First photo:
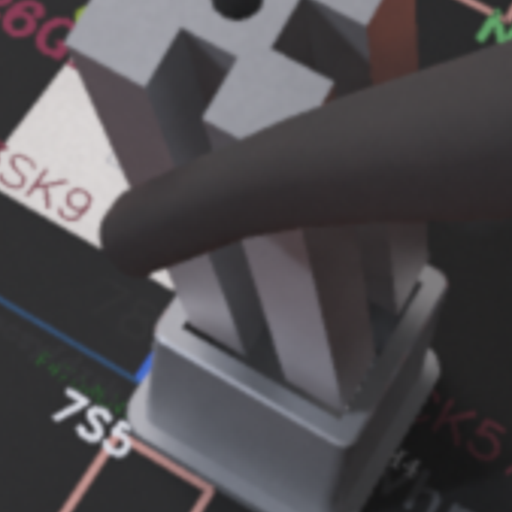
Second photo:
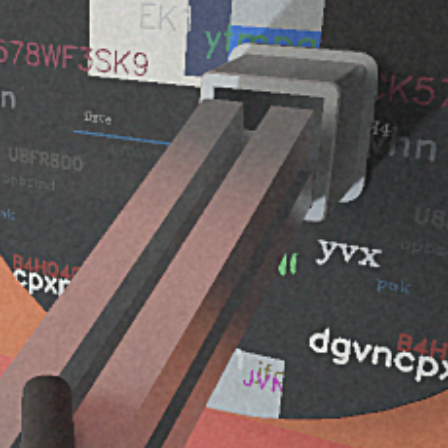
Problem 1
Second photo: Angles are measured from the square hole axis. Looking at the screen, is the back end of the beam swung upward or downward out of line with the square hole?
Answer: downward
